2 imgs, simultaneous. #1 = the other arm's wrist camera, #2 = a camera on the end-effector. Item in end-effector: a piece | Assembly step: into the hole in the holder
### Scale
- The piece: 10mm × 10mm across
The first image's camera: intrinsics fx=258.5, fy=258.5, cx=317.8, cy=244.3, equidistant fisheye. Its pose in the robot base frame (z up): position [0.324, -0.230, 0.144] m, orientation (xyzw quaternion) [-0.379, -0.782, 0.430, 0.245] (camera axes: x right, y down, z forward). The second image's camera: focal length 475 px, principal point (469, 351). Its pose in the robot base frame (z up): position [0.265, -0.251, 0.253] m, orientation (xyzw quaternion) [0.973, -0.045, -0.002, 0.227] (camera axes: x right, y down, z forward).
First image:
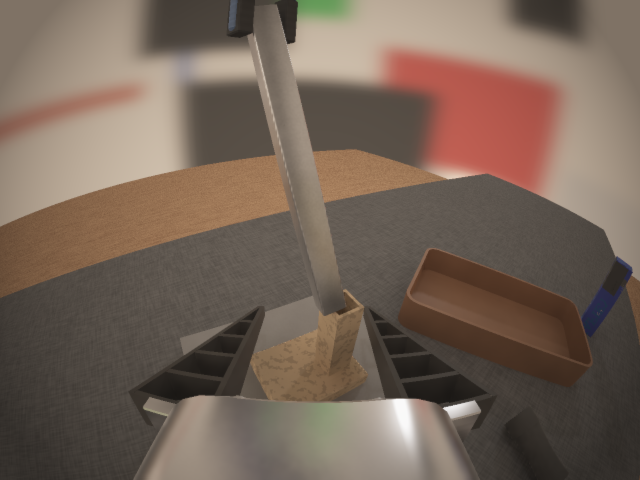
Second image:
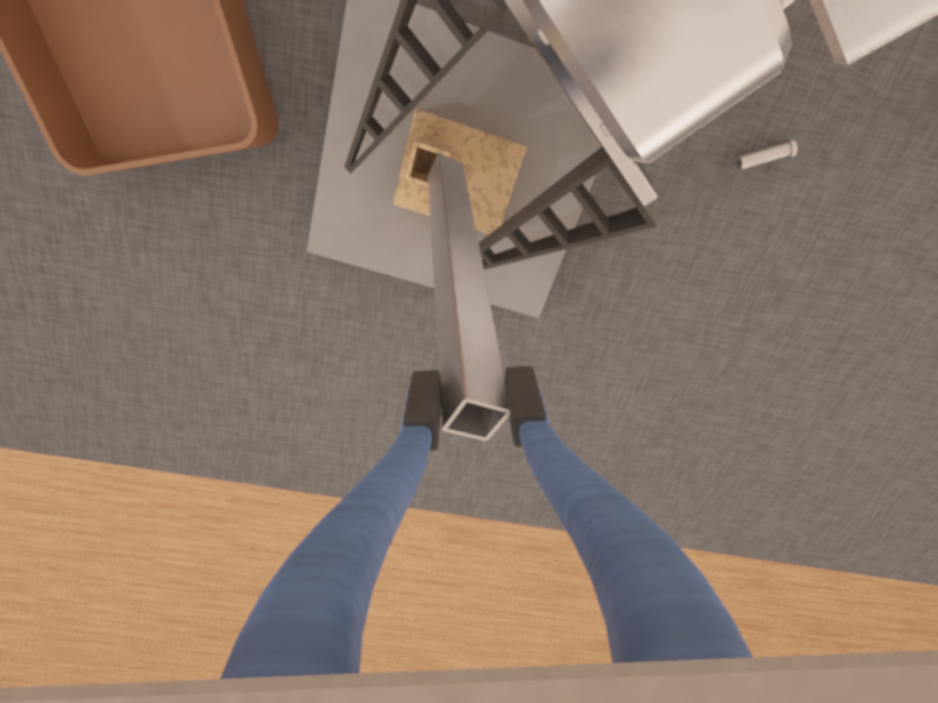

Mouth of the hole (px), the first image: (342, 303)
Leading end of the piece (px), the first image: (330, 305)
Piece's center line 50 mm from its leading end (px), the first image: (300, 182)
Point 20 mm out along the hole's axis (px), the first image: (348, 264)
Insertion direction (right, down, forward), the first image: [-0.06, 0.86, 0.51]
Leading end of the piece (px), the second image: (445, 170)
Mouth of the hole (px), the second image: (427, 166)
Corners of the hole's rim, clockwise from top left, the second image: (416, 146), (445, 156), (437, 185), (409, 176)
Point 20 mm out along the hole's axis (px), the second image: (423, 172)
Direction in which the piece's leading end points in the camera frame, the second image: [-0.09, -0.69, 0.72]
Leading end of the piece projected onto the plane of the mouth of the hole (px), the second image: (445, 170)
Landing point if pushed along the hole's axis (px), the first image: (330, 309)

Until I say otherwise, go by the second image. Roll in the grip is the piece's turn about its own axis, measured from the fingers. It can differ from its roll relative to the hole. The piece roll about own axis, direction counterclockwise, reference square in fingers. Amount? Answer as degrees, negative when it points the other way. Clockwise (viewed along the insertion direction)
-29

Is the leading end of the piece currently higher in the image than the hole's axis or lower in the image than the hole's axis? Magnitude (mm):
Lower, 1.3 mm

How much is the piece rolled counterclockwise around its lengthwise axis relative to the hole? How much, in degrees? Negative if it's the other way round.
-9

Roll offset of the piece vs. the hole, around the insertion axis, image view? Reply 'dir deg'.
cw 9

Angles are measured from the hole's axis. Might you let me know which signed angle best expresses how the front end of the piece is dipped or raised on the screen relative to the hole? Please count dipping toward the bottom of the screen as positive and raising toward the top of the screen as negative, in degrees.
-17°

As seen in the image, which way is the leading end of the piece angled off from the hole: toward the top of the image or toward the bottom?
top

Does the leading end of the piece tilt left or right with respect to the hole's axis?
Left

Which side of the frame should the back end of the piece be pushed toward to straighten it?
Left

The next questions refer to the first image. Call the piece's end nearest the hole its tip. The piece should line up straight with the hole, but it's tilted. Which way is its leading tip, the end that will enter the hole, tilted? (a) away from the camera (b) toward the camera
b

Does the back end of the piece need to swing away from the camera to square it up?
No

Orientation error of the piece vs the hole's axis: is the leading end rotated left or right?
Right
